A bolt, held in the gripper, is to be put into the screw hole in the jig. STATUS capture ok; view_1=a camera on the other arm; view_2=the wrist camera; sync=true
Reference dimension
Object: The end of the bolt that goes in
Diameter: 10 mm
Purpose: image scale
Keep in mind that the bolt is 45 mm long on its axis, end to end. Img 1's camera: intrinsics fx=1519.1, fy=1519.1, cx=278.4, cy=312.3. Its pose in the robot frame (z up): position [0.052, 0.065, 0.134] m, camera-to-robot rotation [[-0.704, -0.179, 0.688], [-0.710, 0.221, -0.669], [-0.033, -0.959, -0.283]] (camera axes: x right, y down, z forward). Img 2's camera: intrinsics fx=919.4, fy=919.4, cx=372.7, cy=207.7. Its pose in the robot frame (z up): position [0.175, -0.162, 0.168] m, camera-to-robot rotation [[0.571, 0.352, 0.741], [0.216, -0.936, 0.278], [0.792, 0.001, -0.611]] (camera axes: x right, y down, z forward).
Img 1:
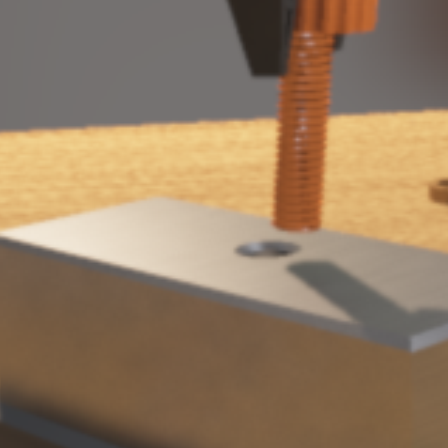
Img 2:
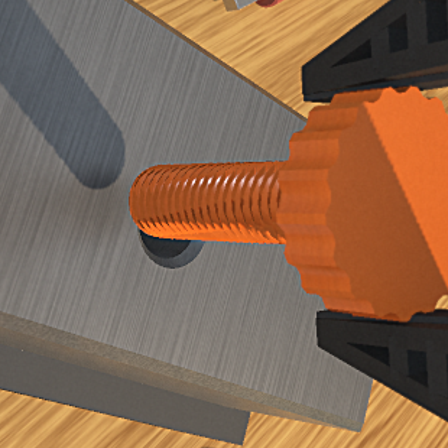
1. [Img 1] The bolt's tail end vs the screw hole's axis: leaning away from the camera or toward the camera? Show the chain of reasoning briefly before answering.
If it were straight, the bolt would be seen about 77° from end-on
It's seen about 75° from end-on
Its tail end leans 77 - 75 = 2° toward the camera, so its tip points away from the camera
=> Toward

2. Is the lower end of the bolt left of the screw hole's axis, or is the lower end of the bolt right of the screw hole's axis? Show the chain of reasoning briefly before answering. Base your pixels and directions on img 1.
Tip at (296, 226), screw hole at (267, 249)
Gap along the axis ≈ 5.8 mm
Pushed straight in, it lands at (297, 256)
Its miss has a component of 29.0 px right
Scale that way ≈ 5.21 px/mm
Offset = 29.0 / 5.21 = 5.6 mm
=> Right

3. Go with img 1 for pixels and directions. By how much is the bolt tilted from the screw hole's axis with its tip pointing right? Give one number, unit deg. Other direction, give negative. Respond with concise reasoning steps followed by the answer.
Tip at (296, 226)
30 mm back along its center line: (306, 67)
If it were straight, that would be at (291, 66)
The difference has a component of 14.7 px right
At about 5.46 px/mm, that's 14.7 / 5.46 = 2.7 mm
Its tail end leans asin(2.7 / 30) = 5° that way, so its tip points left
=> -5

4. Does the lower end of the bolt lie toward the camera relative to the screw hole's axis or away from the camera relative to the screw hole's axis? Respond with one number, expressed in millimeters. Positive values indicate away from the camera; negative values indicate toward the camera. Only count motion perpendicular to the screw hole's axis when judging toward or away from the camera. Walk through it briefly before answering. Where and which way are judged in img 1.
Img 1: tip at (296, 226), screw hole at (267, 249)
Img 2: tip at (158, 201), screw hole at (174, 222)
Let g be the gap along the axis, d the offset away from img 1's camera, and s the offset to the right in img 1
s ≈ 5.6 mm
In img 1 it looks 4.1 mm out along the axis: 0.97 g + 0.24 d = 4.1
In img 2 it looks -2.9 mm across the axis (down is positive): 0.9 d + 0.44 s = -2.9
Solving: g = 5.7 mm, d = -6.0 mm
=> -6.0
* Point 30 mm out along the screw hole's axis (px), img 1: (262, 94)
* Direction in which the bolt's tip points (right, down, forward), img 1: [-0.06, 0.95, 0.31]
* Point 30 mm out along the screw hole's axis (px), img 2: (331, 225)
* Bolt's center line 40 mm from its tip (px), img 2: (374, 203)
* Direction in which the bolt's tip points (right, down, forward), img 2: [-0.73, -0.01, 0.68]
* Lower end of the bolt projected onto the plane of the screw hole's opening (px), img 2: (131, 201)

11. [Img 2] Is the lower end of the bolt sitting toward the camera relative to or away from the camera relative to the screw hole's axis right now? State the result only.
Toward

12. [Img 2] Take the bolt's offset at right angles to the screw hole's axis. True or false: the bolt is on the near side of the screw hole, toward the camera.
True
